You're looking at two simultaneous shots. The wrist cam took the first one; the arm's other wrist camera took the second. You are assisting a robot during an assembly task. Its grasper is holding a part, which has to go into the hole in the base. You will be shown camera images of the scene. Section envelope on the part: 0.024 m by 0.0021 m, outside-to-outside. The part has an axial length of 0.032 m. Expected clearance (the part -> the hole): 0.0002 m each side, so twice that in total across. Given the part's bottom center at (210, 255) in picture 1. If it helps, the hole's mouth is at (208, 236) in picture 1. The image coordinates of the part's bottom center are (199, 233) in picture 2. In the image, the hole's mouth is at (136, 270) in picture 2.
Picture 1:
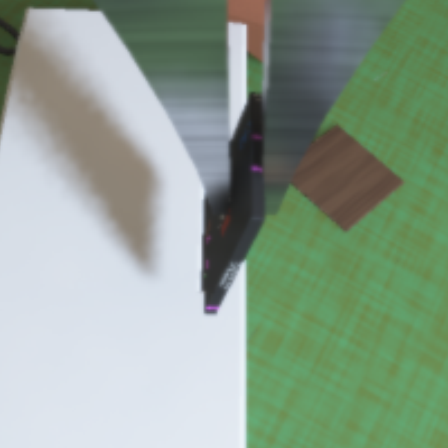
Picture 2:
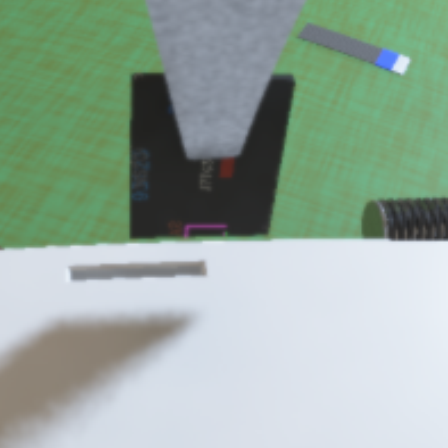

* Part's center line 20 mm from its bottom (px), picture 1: (237, 195)
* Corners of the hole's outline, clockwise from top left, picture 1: (204, 185), (215, 186), (213, 290), (200, 289)
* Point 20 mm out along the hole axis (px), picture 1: (223, 178)
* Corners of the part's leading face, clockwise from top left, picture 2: (129, 231), (266, 228), (268, 236), (129, 239)
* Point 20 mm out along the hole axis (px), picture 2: (138, 192)
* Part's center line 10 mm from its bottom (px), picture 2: (203, 189)
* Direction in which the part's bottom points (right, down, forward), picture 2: [-0.07, 0.56, 0.82]
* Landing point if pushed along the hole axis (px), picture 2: (194, 271)
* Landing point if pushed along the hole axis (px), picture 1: (203, 282)
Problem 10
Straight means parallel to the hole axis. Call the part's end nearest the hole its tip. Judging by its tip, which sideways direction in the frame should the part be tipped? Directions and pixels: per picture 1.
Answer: Right
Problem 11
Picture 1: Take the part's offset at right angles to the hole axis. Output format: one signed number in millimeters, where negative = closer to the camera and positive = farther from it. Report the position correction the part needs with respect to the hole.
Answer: 10.5
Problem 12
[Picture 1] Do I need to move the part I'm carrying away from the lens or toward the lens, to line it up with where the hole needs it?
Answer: I need to move it away from the lens.
